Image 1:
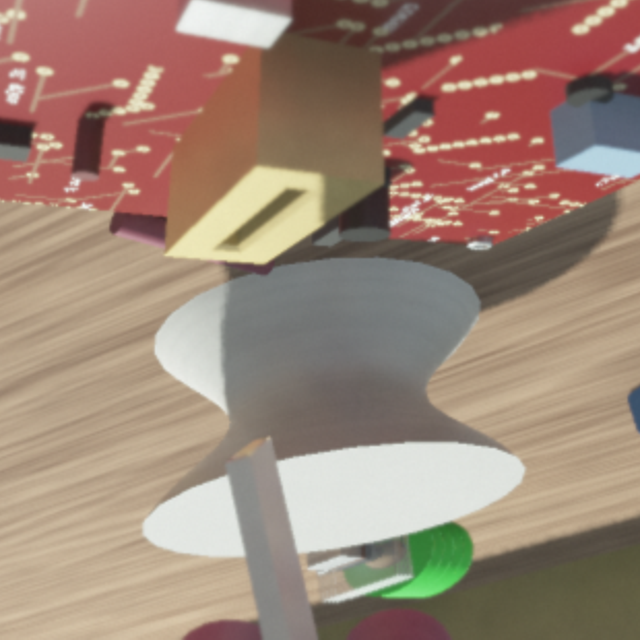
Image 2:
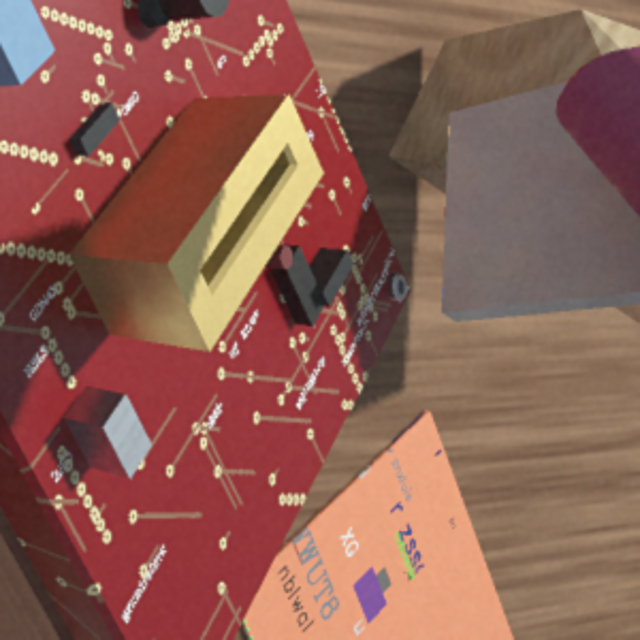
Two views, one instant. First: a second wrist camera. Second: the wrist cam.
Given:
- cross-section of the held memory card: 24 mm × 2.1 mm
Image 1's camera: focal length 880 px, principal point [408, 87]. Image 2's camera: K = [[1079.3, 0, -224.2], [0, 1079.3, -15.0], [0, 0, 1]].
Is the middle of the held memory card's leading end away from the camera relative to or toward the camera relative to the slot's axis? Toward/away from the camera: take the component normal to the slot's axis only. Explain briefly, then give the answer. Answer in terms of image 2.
Image 2: leading end at [450, 212], slot at [251, 214]
Image 1: leading end at [250, 446], slot at [261, 223]
Let g be the gap along the axis, d the offset away from image 2's camera, and s the offset downward in image 2
s ≈ -1.4 mm
In image 2 it looks 19.6 mm out along the axis: 0.86 g + 0.51 d = 19.6
In image 1 it looks -0.3 mm across the axis (right is positive): -0.84 d - 0.55 s = -0.3
Solving: g = 22.0 mm, d = 1.3 mm
Answer: away
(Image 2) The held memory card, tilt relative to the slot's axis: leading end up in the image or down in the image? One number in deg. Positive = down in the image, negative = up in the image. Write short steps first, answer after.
Leading end at [450, 212]
10 mm back along its center line: [546, 194]
If it were straight, that would be at [559, 217]
The difference has a component of 22.0 px up in the image
At about 10.27 px/mm, that's 22.0 / 10.27 = 2.1 mm
Its back end leans asin(2.1 / 10) = 12° that way, so its leading end points down in the image
Answer: 12
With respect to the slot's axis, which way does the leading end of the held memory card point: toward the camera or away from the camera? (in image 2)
away
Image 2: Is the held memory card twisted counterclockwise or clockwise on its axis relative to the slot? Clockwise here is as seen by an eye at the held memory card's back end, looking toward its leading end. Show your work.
Across its leading end, its midline runs from [446, 317] to [454, 117]
Matched to the slot, that would run from [413, 285] to [484, 147]
So it's rolled about 24° counterclockwise
Answer: counterclockwise
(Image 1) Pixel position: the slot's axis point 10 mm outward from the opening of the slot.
[258, 319]
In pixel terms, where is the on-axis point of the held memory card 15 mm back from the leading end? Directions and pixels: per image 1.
[287, 611]
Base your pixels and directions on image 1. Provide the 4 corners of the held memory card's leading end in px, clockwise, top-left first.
[224, 461], [252, 441], [270, 435], [248, 453]
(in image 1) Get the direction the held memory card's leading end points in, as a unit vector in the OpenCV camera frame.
[-0.28, -0.92, 0.28]
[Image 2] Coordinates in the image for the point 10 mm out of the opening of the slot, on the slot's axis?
[333, 219]
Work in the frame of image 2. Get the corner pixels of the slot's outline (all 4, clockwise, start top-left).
[287, 148], [294, 164], [212, 287], [204, 271]
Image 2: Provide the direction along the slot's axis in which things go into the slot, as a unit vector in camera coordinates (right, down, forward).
[-0.58, 0.12, 0.80]
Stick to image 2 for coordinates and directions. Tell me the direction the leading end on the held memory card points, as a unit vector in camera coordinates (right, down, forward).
[-0.43, 0.35, 0.83]
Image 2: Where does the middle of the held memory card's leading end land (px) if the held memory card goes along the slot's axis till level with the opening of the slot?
[257, 203]
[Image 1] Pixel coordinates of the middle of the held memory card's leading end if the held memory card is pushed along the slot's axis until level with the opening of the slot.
[258, 228]
